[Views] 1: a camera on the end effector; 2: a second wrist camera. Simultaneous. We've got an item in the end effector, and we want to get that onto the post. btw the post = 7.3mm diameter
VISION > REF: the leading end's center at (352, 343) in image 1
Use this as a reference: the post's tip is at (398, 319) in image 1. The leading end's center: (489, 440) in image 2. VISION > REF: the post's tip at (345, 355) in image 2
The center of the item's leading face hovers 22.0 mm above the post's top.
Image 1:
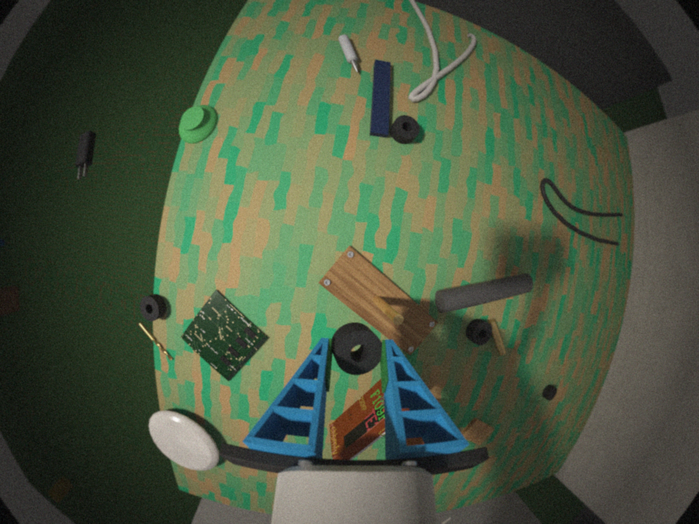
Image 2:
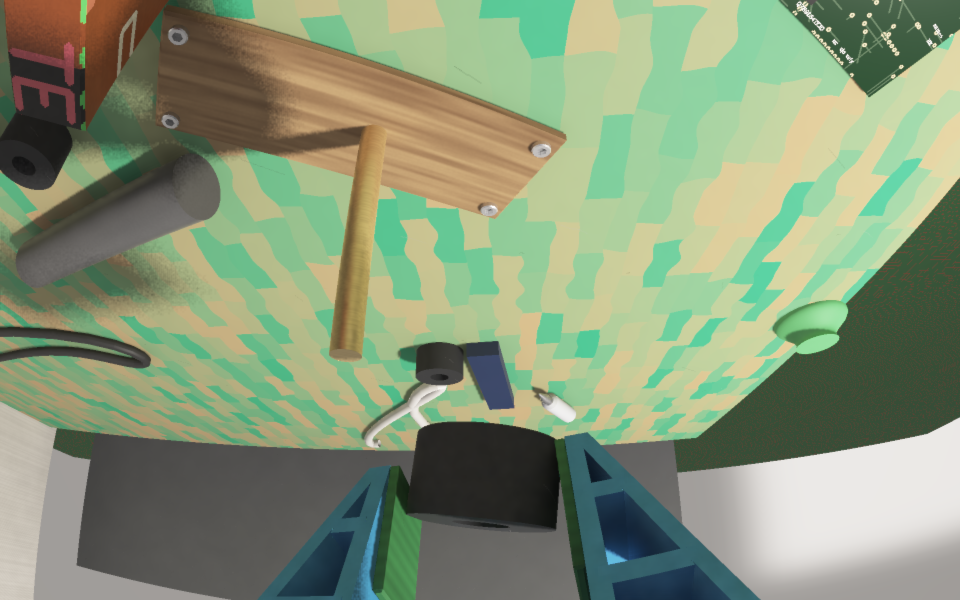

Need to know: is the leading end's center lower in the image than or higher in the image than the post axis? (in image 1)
Lower
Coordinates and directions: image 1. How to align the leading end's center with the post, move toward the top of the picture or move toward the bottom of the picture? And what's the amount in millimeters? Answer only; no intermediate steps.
Up, 6.3 mm
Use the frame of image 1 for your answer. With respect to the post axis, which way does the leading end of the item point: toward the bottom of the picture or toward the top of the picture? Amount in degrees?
Up, 1°
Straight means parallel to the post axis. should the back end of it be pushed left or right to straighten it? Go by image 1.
left
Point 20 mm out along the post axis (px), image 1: (407, 328)
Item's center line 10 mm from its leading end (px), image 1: (357, 350)
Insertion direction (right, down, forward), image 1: [-0.10, -0.05, 0.99]
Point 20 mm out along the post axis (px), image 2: (337, 445)
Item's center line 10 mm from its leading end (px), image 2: (483, 496)
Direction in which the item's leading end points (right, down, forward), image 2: [0.11, -0.88, 0.46]
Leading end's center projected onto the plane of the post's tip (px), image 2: (487, 328)
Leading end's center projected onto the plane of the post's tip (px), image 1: (348, 331)
